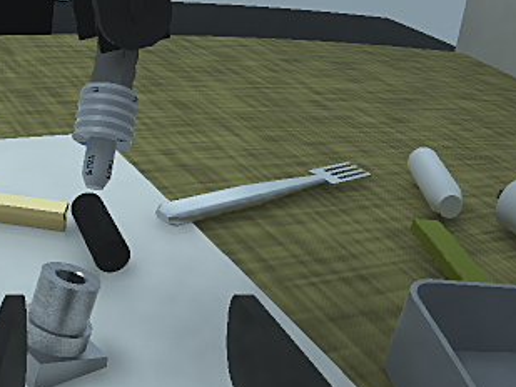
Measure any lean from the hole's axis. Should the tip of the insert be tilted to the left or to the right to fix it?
The tip should be tilted to the left.

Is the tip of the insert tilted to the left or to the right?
The tip is tilted to the right.

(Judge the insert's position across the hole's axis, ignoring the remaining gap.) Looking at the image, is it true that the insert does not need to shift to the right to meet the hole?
No

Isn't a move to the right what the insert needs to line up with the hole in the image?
Yes

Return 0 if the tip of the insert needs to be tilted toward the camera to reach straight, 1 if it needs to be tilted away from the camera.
1

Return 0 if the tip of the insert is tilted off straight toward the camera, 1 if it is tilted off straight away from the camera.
0
